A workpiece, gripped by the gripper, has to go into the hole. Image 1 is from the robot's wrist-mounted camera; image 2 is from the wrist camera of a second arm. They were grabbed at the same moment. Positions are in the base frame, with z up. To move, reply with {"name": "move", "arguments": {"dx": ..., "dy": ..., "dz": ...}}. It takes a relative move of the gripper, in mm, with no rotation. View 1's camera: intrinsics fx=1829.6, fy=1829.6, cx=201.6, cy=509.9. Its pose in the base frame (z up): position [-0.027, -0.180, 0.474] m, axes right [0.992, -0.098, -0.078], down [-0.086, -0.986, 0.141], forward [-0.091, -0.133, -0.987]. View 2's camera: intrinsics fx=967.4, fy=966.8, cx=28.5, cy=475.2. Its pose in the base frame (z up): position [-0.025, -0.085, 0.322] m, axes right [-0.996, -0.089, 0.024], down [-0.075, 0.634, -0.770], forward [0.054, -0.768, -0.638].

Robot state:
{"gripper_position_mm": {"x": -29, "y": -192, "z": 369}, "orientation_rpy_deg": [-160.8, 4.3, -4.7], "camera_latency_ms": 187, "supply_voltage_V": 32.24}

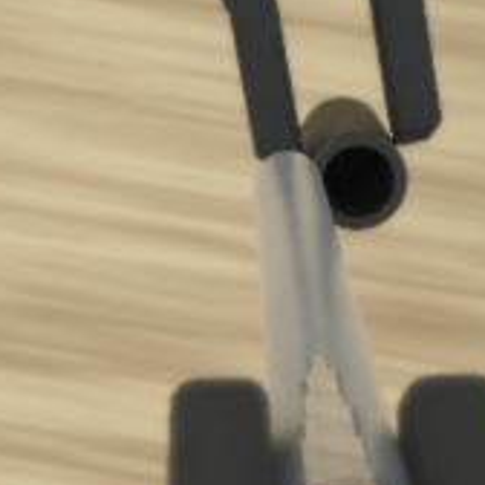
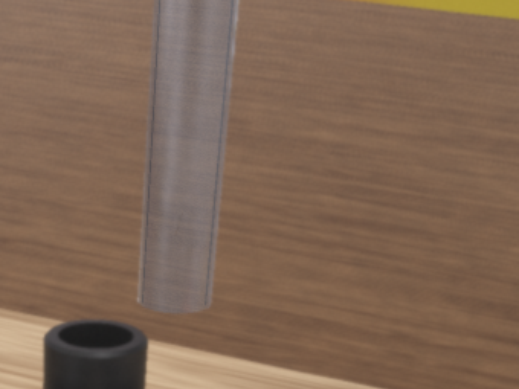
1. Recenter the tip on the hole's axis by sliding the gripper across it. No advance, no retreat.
{"name": "move", "arguments": {"dx": 8, "dy": -1, "dz": -1}}
